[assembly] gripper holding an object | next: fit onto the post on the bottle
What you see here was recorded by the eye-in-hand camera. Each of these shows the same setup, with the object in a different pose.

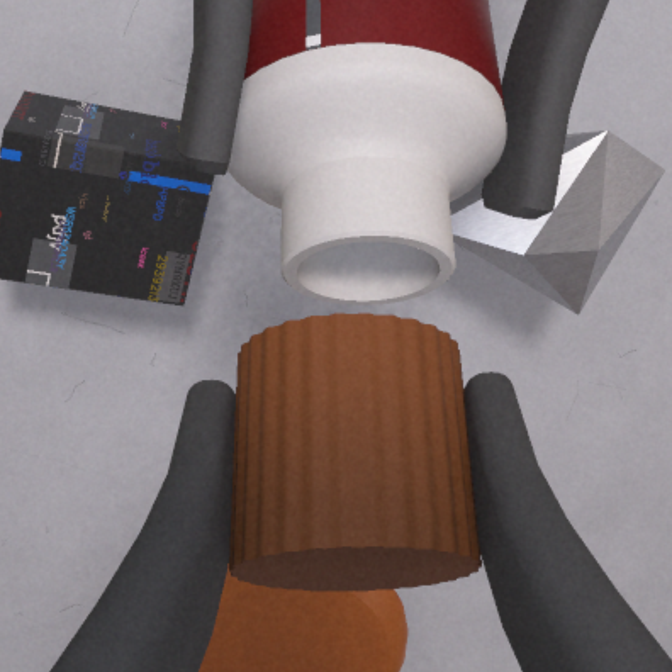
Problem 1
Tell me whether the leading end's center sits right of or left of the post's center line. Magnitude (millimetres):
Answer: 3.3 mm left

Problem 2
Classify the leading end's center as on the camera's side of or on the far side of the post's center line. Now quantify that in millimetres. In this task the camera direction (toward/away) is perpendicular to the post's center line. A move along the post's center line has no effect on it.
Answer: 2.3 mm to the camera's side
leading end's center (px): (348, 357)
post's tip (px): (368, 273)
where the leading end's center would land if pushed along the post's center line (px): (345, 267)

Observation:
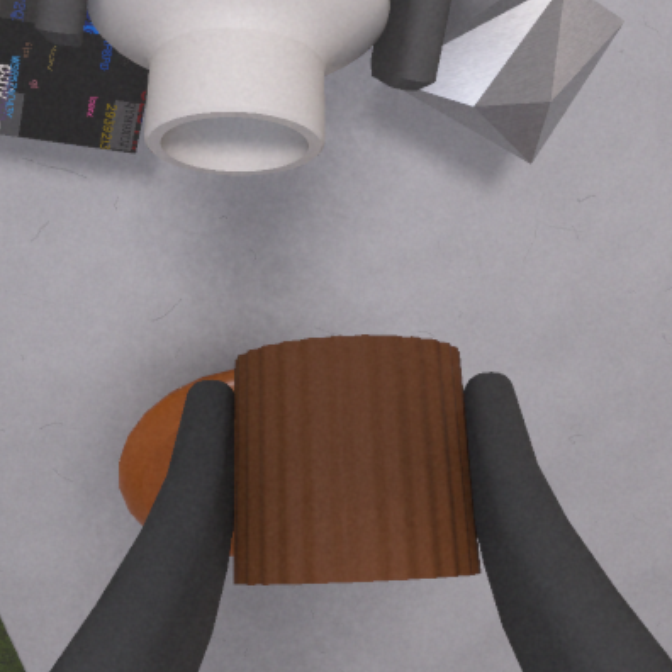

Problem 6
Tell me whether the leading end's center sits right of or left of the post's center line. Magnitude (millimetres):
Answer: 16.1 mm right

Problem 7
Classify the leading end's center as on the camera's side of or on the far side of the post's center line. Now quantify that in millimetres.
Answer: 4.7 mm to the far side
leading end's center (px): (347, 358)
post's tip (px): (235, 146)
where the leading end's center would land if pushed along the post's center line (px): (343, 158)

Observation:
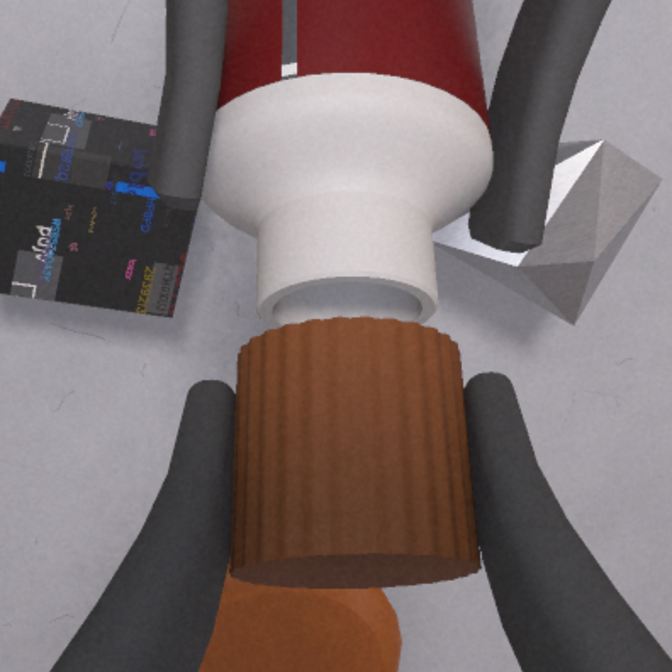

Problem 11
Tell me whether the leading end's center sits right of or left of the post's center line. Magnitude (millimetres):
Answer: 0.0 mm

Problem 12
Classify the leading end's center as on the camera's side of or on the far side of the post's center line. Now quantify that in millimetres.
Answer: 0.0 mm
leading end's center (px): (348, 357)
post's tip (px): (347, 311)
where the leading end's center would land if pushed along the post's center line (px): (347, 311)

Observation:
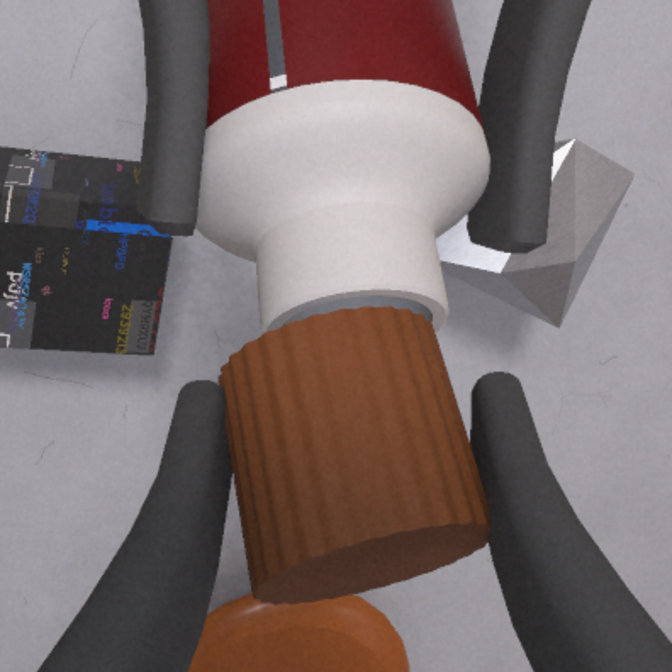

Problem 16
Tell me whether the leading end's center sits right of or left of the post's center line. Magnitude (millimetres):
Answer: 4.4 mm left

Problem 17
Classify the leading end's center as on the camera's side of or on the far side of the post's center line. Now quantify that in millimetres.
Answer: 3.8 mm to the far side
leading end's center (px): (327, 358)
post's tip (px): (355, 328)
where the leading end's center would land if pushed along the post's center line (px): (326, 342)

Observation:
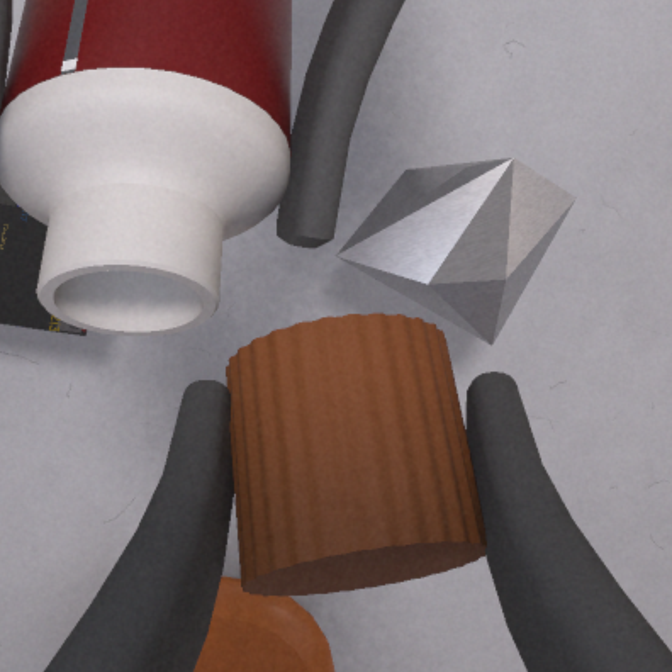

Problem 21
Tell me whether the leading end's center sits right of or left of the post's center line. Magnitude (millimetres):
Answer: 29.9 mm right

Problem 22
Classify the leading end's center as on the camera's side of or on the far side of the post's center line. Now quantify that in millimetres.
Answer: 4.3 mm to the camera's side
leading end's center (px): (336, 357)
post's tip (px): (128, 303)
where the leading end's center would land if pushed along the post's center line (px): (335, 296)
